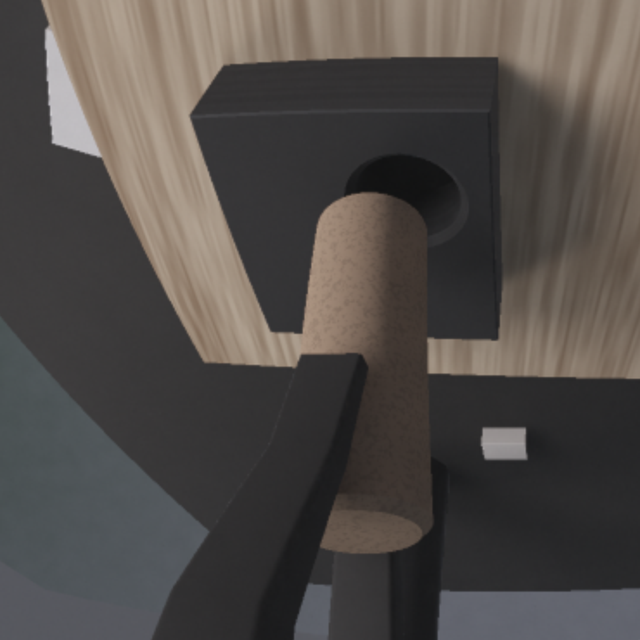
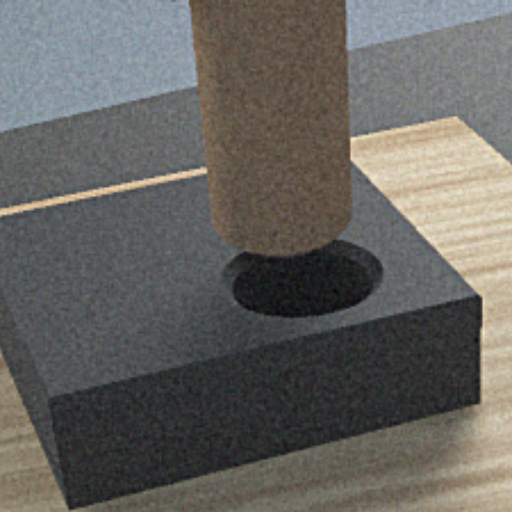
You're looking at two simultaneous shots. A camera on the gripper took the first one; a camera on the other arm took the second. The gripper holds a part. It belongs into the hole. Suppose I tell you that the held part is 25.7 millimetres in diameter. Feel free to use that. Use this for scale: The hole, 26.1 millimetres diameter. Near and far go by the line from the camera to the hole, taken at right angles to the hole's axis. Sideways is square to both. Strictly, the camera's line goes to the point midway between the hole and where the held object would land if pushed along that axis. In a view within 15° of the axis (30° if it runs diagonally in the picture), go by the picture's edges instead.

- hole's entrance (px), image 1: (406, 203)
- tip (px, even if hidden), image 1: (372, 228)
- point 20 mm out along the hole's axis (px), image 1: (392, 264)
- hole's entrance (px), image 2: (301, 275)
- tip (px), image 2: (282, 222)
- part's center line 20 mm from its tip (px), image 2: (275, 125)
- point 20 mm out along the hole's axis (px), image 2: (295, 173)
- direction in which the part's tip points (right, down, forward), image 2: [0.02, 0.69, 0.72]
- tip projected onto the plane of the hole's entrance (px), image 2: (285, 260)
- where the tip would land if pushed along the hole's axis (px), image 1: (378, 206)
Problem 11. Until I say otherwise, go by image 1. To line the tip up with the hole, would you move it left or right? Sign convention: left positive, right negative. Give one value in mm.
-6.3
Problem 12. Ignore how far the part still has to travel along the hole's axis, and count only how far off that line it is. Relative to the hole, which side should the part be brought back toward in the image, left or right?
Right
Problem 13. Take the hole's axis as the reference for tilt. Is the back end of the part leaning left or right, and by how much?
Right, 7.4°
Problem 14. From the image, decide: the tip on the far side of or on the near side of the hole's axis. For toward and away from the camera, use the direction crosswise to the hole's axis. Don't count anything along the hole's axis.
far side
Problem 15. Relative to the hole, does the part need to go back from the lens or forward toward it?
Forward toward the lens, 2.9 mm.
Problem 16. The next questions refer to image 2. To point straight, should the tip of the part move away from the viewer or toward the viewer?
toward
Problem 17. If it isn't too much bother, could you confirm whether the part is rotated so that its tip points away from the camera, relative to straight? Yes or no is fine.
Yes
